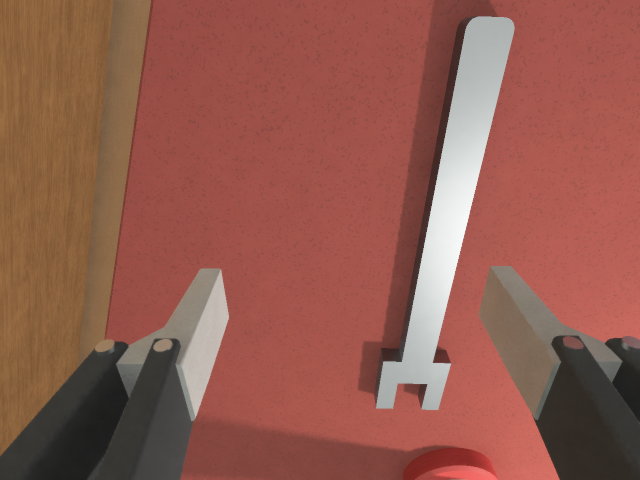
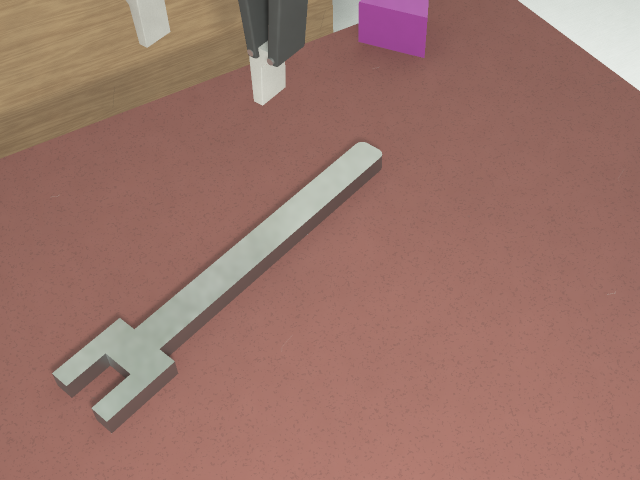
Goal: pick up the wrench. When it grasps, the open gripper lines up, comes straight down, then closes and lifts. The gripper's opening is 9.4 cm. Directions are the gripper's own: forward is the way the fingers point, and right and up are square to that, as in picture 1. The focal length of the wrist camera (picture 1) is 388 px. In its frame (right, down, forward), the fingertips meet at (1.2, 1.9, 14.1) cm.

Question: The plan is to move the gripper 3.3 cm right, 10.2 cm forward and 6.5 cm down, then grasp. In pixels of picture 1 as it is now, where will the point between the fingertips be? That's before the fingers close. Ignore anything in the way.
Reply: (389, 277)

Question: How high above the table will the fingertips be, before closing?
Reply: 1.0 cm

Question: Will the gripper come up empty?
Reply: No

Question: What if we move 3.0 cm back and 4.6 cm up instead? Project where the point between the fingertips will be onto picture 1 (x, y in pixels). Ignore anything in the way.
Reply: (367, 216)

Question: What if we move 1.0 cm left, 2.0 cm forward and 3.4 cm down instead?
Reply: (326, 328)
